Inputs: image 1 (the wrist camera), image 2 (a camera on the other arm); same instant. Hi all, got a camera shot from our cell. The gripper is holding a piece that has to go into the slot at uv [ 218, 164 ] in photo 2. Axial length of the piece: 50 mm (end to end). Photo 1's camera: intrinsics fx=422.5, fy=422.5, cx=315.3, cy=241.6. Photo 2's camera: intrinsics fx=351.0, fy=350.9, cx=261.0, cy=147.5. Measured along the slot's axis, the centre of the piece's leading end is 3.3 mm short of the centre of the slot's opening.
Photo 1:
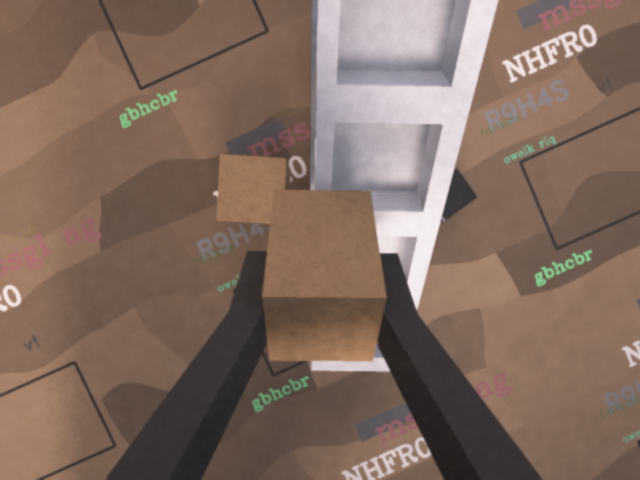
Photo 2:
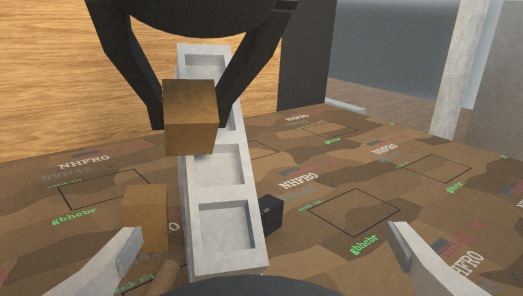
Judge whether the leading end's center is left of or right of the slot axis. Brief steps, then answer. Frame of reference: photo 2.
Leading end at [187, 135], slot at [218, 164]
Gap along the axis ≈ 3.3 mm
Pushed straight in, it lands at [187, 137]
Its miss has a component of 34.0 px left
Scale that way ≈ 1.26 px/mm
Offset = 34.0 / 1.26 = 27.0 mm
Answer: left
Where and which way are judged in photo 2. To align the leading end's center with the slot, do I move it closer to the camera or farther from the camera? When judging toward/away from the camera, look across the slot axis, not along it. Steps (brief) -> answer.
Photo 2: leading end at [187, 135], slot at [218, 164]
Photo 1: leading end at [321, 225], slot at [369, 268]
Let g be the gap along the axis, d the offset away from photo 2's camera, and s the offset to the right in photo 2
s ≈ -26.9 mm
In photo 2 it looks 18.0 mm out along the axis: 0.48 g + 0.87 d + 0.09 s = 18.0
In photo 1 it looks -19.2 mm out along the axis: 0.7 g - 0.66 d + 0.27 s = -19.2
Solving: g = 3.3 mm, d = 21.6 mm
Answer: closer
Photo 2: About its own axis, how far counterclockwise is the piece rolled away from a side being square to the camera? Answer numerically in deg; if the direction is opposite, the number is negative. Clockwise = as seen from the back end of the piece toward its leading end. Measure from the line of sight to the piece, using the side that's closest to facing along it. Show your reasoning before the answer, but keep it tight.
Across its leading end, its midline runs from [164, 136] to [210, 134]
Square to the camera, that would run from [164, 133] to [210, 137]
So it's rolled about 8° counterclockwise
Answer: 8
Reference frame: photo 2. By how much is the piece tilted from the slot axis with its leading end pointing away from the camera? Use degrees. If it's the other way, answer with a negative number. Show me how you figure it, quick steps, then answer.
If it were straight, the piece would be seen about 33° from end-on
It's seen about 28° from end-on
Its back end leans 33 - 28 = 5° closer to the camera, so its leading end points farther from the camera
Answer: 5
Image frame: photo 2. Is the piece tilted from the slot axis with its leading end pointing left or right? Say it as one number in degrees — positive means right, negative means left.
-1
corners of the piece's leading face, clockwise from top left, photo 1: [274, 189], [370, 190], [361, 256], [278, 255]
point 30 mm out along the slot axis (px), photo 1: [376, 321]
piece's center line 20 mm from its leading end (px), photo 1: [321, 262]
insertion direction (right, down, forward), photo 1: [0.00, -0.65, 0.76]
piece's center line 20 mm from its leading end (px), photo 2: [188, 122]
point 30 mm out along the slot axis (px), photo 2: [222, 144]
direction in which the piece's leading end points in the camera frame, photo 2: [-0.22, 0.44, 0.87]
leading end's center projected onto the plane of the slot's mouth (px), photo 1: [321, 220]
